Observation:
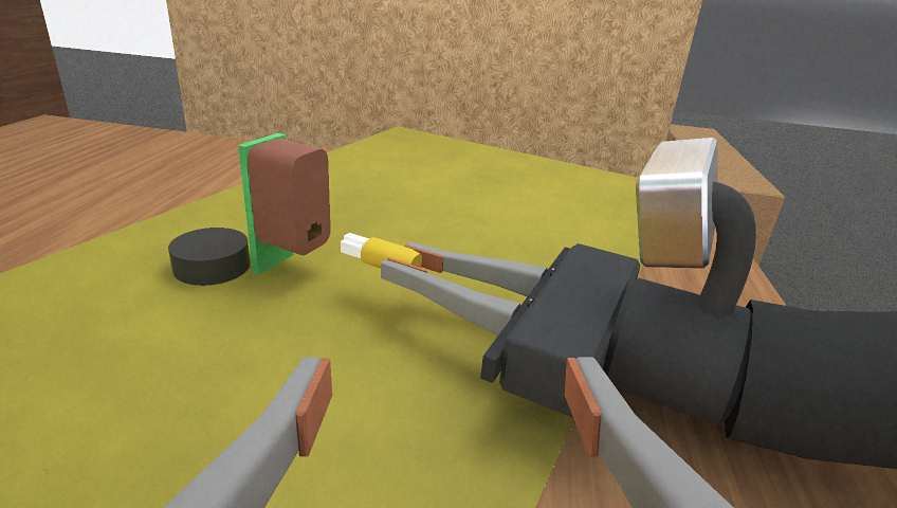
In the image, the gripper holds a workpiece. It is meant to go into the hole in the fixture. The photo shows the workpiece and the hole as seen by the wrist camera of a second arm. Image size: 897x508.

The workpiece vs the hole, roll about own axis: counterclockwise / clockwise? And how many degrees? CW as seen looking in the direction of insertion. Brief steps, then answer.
Across its tip, its midline runs from (346, 235) to (346, 249)
Matched to the hole, that would run from (346, 235) to (346, 249)
So it's rolled about 0°
Answer: 0°

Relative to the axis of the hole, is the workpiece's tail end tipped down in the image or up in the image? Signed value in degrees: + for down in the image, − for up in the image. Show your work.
Tip at (346, 242)
30 mm back along its center line: (391, 257)
If it were straight, that would be at (391, 257)
The difference has a component of 0.0 px down in the image
At about 1.82 px/mm, that's 0.0 / 1.82 = 0.0 mm
Its tail end leans asin(0.0 / 30) = 0° that way
Answer: 0

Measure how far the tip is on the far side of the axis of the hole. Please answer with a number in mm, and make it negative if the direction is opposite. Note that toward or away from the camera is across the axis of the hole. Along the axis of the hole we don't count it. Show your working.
Tip at (346, 242), hole at (314, 232)
Gap along the axis ≈ 22.8 mm
Pushed straight in, it lands at (314, 232)
Its miss has a component of 0.1 px away from the camera
Scale that way ≈ 1.03 px/mm
Offset = 0.1 / 1.03 = 0.1 mm
Answer: +0.1
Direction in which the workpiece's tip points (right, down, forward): [-0.89, -0.27, 0.37]
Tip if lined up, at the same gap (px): (346, 242)
